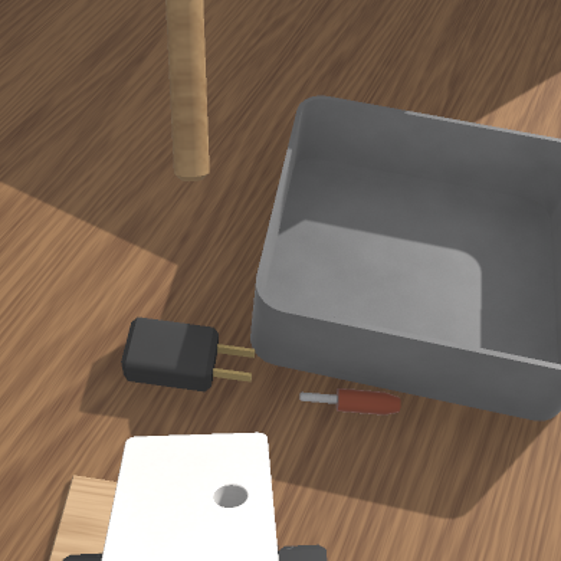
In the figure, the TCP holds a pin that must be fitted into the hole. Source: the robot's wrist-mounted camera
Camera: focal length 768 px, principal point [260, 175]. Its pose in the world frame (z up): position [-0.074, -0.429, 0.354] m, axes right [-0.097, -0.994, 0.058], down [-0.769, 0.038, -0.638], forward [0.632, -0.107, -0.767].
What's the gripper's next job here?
Move the pin 4.9 mm right and 3.7 mm away from the camera. Then guide it straight in.

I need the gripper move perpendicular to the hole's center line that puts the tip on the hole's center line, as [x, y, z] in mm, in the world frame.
[2.8, -5.0, -2.0]

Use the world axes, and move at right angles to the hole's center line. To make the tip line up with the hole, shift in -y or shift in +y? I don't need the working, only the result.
-y

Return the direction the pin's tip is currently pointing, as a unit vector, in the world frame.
[-0.59, -0.01, -0.81]

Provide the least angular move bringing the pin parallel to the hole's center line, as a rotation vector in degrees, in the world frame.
[0, -2, 0]
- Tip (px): [192, 178]
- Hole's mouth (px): [230, 495]
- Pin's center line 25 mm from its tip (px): [184, 11]
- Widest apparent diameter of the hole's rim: 34 px
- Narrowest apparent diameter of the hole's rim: 23 px
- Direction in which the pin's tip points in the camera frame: [0.02, 0.97, 0.24]

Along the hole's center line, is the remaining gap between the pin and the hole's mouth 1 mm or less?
No
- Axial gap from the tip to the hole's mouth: 60.3 mm
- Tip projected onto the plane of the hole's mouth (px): [202, 511]
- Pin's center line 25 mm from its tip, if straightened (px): [186, 12]
